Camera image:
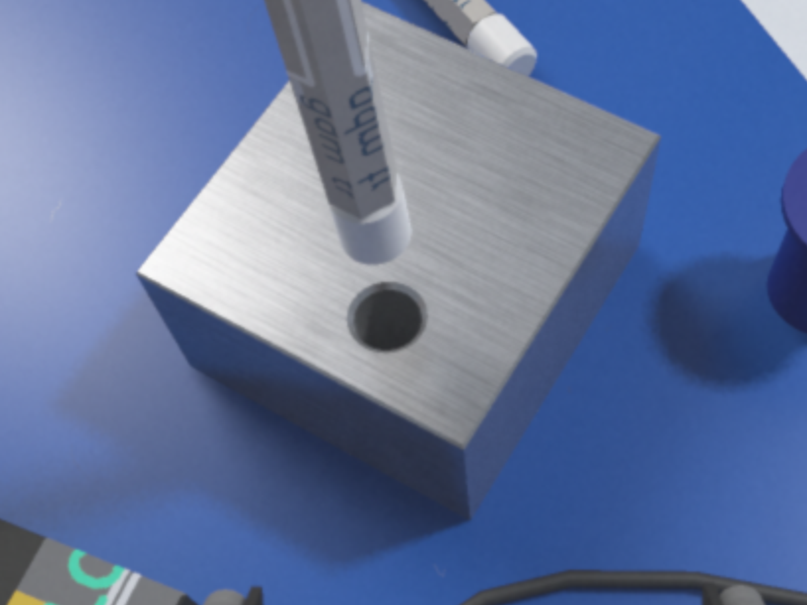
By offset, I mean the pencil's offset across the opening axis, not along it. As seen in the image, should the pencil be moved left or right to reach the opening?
Left
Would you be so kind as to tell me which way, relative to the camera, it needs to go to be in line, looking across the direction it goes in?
Toward the camera
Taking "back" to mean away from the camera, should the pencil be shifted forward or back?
forward
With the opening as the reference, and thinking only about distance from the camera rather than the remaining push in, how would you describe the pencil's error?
Further from the camera than the target
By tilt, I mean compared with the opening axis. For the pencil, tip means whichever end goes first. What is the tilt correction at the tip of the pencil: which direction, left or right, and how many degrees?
Left, 2°
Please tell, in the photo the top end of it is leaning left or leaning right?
left
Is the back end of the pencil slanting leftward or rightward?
It slants leftward.
